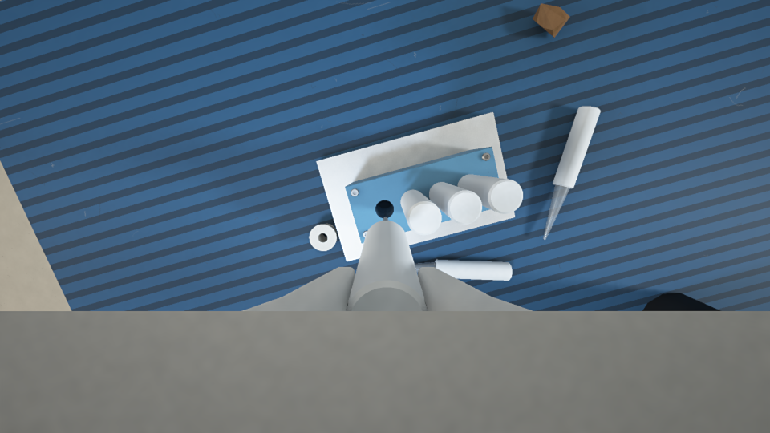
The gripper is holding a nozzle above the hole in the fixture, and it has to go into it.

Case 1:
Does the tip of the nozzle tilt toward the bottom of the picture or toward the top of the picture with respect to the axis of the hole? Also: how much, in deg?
0°
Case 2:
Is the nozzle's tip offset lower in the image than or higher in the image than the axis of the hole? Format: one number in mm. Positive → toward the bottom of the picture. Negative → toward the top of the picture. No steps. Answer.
-0.9
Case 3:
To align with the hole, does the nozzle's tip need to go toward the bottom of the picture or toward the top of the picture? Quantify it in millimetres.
down, 0.9 mm
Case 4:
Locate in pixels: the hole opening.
(384, 209)
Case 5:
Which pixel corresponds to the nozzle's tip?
(385, 219)
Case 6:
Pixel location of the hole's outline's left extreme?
(375, 209)
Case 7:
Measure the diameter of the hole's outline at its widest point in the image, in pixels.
19 px
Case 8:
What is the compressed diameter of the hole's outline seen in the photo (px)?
18 px
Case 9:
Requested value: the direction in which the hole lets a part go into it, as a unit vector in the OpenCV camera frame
[0.00, -0.17, 0.99]
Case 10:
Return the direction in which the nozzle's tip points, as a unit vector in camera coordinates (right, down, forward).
[0.00, -0.17, 0.99]
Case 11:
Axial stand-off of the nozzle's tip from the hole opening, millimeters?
Unclear from nearly end-on: about 36 to 58 mm. A look from the side would help.
